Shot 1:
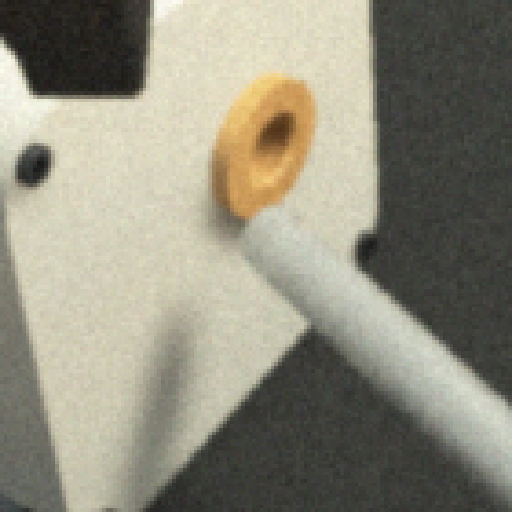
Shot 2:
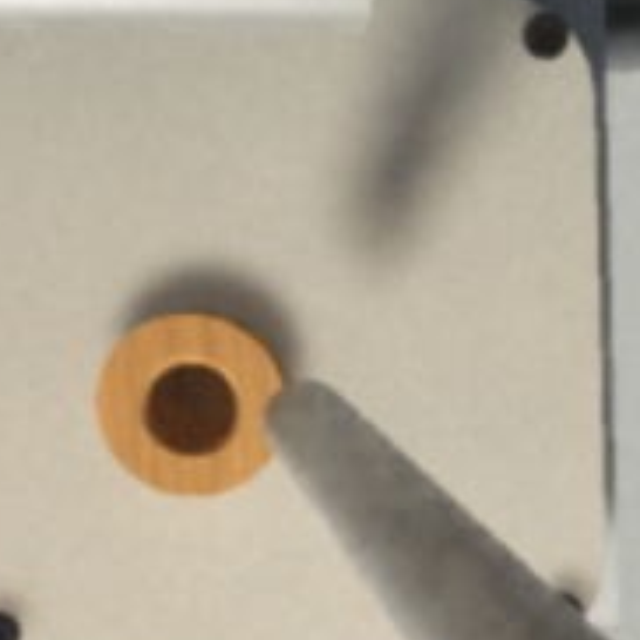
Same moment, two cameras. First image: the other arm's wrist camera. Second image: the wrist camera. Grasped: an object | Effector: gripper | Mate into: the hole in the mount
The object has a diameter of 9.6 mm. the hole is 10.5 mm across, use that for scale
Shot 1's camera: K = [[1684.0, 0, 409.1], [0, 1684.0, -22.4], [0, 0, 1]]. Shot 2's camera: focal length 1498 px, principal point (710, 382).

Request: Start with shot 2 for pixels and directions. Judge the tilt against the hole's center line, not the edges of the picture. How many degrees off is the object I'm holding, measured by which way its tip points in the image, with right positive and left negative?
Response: -19°
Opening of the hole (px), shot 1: (273, 149)
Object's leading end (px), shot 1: (267, 233)
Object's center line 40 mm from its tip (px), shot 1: (450, 405)
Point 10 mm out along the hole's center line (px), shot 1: (329, 172)
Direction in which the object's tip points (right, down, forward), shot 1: [-0.62, -0.44, 0.65]
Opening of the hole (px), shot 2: (191, 406)
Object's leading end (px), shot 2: (306, 421)
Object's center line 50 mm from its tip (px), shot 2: (399, 528)
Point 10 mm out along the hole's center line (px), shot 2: (167, 423)
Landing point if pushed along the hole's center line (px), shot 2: (322, 405)
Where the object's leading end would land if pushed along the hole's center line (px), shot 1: (210, 208)
